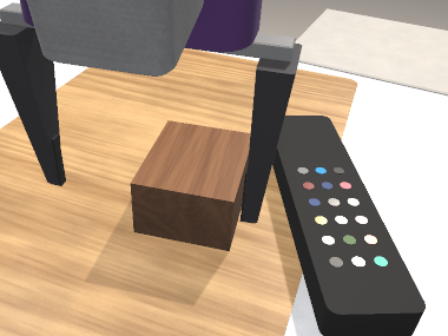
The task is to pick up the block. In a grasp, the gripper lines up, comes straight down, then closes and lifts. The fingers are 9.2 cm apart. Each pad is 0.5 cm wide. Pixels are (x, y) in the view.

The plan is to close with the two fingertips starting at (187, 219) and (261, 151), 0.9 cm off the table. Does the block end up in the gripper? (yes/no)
no
